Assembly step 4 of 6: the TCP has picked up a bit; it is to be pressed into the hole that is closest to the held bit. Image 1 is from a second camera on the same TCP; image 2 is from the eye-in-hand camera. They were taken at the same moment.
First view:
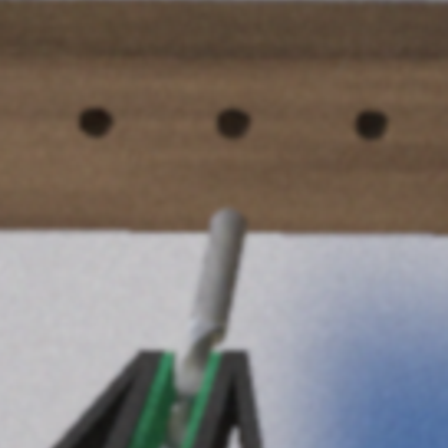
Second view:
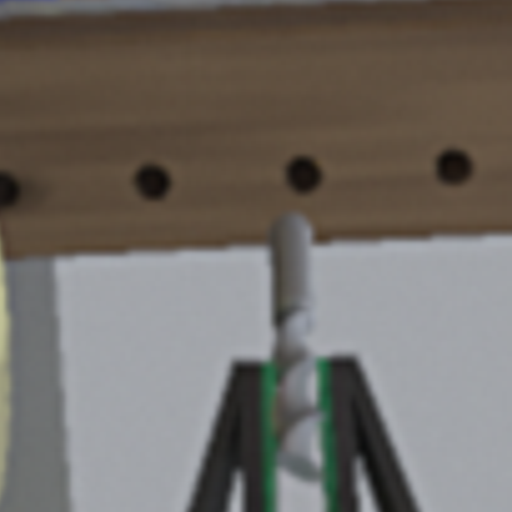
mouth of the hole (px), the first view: [234, 124]
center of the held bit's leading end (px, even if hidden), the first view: [229, 223]
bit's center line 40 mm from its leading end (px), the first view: [187, 423]
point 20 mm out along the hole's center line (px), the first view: [214, 208]
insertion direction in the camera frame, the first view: [0.02, -0.47, 0.88]
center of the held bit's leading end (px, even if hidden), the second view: [289, 230]
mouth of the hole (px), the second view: [302, 175]
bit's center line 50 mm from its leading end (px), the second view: [299, 449]
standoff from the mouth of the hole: 23.0 mm
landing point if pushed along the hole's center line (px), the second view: [283, 175]
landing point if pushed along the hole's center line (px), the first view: [251, 125]
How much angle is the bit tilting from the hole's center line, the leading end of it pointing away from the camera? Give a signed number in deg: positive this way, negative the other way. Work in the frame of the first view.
4
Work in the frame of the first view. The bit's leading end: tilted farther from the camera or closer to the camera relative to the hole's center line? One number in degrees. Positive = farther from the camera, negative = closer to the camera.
4
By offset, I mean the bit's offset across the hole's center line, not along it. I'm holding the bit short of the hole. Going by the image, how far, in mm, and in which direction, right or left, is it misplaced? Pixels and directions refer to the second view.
2.2 mm, left
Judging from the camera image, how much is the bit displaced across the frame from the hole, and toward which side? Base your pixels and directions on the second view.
2.2 mm toward the left
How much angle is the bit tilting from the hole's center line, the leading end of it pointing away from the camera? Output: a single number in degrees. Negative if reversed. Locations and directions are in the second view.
-4
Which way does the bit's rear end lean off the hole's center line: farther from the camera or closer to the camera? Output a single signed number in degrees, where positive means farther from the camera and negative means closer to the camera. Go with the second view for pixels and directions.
4
